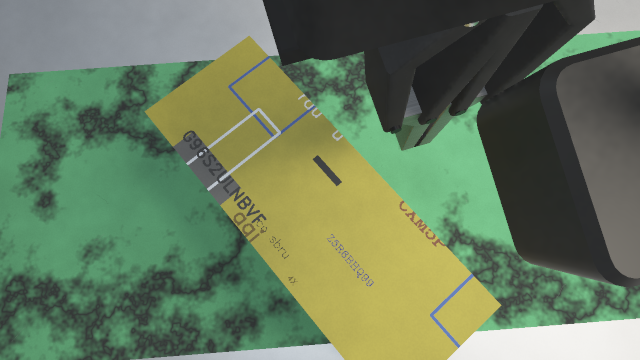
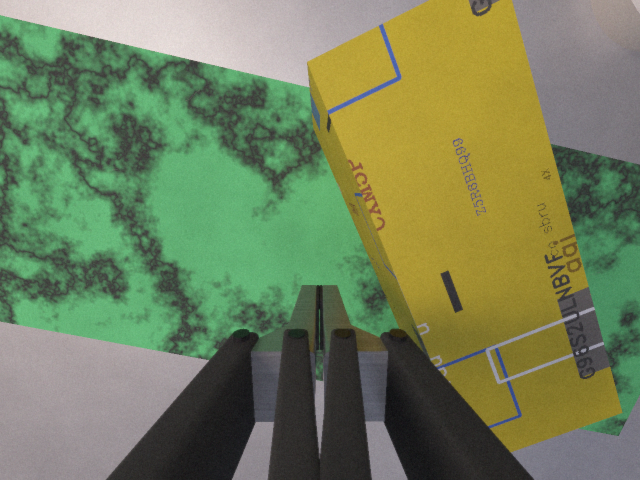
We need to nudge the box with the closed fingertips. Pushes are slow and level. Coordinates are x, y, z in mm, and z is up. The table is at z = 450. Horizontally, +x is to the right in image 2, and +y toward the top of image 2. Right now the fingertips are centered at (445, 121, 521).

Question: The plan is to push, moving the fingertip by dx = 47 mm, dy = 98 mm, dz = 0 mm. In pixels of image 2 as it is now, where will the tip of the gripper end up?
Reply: (441, 68)

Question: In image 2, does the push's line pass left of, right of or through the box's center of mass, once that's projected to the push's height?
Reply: Left of it

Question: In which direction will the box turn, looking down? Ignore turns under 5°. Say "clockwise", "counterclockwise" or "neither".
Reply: clockwise
